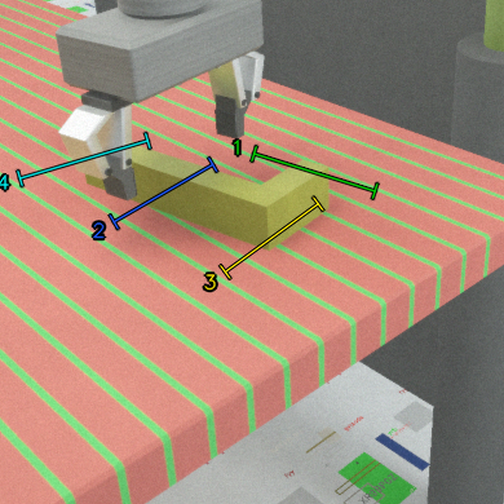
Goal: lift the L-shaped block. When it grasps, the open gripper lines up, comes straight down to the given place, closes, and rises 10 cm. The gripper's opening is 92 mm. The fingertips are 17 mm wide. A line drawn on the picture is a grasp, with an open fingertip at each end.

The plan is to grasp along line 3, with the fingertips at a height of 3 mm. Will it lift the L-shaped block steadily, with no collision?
No.
